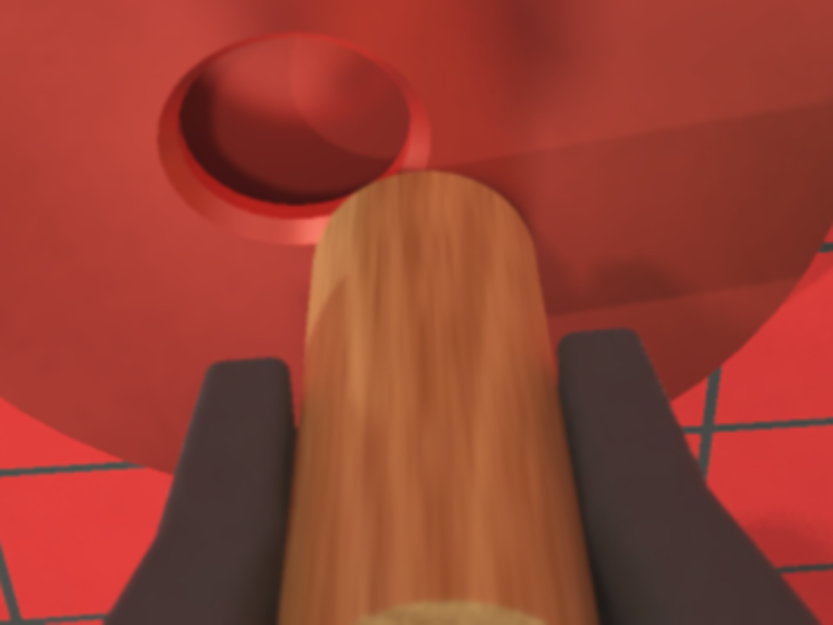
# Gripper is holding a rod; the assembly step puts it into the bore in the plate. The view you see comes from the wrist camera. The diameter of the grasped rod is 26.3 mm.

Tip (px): (424, 269)
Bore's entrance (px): (294, 143)
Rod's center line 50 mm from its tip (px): (436, 594)
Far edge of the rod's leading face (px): (423, 363)
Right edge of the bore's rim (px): (412, 141)
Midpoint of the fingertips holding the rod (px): (428, 424)
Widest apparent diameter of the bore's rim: 236 px
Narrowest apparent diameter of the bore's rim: 182 px
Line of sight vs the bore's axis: 40°
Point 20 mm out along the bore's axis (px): (288, 271)
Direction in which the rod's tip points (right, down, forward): [-0.05, -0.34, 0.94]
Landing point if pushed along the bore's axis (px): (423, 252)
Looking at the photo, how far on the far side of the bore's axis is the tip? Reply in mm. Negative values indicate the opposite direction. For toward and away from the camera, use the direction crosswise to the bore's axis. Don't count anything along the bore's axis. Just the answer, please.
17.2
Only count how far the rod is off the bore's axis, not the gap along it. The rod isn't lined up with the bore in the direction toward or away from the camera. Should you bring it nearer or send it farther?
Nearer
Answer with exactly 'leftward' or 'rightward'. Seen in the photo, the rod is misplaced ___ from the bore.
rightward
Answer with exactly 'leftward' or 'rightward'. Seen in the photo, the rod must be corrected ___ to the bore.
leftward
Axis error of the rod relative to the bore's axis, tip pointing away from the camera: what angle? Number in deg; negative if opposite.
12
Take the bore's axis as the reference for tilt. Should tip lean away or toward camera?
toward
